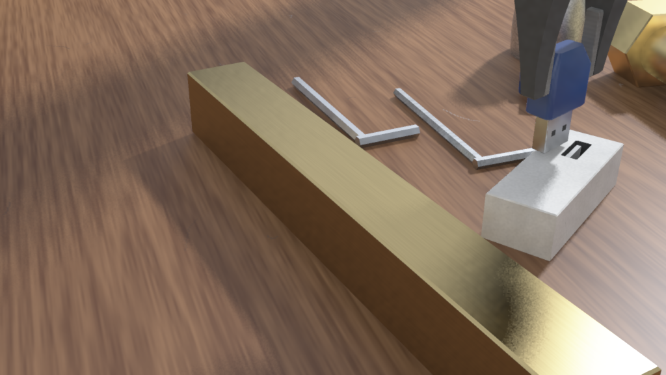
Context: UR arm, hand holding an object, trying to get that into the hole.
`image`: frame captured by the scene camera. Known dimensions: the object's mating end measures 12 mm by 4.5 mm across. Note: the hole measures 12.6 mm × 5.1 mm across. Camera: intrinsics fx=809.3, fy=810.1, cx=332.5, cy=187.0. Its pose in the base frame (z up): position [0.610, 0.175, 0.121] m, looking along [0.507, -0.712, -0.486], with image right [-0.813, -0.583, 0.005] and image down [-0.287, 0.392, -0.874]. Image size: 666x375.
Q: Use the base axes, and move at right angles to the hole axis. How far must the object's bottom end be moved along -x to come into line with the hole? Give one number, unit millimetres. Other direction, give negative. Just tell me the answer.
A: 6.8

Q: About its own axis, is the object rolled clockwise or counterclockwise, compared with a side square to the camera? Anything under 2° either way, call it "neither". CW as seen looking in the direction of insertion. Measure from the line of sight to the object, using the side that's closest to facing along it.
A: clockwise

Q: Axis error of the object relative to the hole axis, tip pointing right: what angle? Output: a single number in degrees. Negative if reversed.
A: 0.3

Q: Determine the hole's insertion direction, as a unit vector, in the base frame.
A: [0.00, 0.00, -1.00]

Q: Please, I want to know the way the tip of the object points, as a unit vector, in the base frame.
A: [0.00, -0.02, -1.00]

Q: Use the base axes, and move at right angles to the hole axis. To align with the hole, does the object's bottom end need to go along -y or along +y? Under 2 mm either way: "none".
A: -y

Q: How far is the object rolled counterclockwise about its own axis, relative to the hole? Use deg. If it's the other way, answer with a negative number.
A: -13.1

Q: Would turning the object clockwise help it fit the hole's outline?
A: No.

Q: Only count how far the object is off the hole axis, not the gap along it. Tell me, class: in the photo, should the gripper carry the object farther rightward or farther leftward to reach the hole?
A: It should carry it farther rightward.

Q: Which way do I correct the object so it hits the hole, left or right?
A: right

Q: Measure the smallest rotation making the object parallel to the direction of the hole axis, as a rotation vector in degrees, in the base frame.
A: [1, 0, 0]

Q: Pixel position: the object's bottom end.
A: [549, 145]

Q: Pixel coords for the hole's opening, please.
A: [576, 149]

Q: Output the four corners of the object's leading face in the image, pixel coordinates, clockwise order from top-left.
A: [531, 148], [555, 136], [568, 141], [544, 154]

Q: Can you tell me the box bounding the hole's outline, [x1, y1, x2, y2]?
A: [560, 140, 592, 159]

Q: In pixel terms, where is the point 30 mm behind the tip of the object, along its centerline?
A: [563, 48]

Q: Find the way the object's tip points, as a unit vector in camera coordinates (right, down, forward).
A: [0.01, 0.87, 0.50]

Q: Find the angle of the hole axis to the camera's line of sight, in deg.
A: 64.9°

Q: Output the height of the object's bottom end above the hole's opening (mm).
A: 1.2 mm

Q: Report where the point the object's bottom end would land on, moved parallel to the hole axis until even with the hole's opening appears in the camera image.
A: [549, 148]
